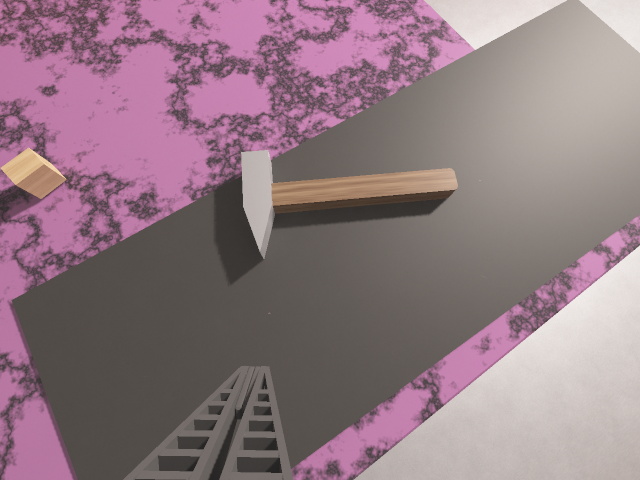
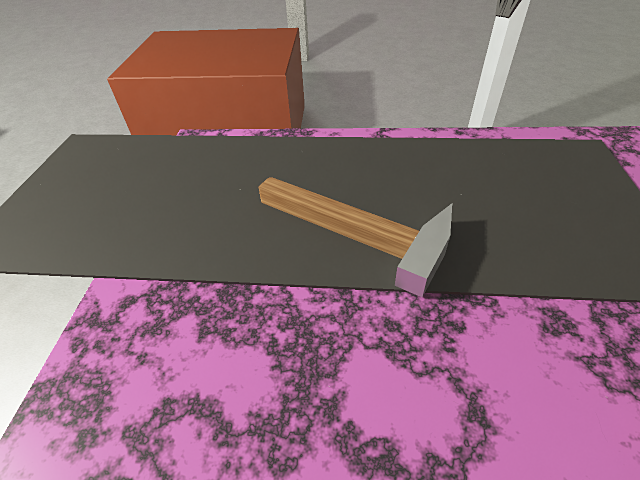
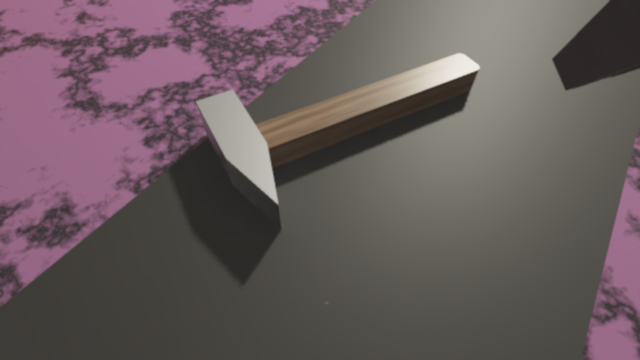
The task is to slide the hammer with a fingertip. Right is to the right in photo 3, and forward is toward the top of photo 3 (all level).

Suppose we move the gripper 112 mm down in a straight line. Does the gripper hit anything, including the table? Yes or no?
No
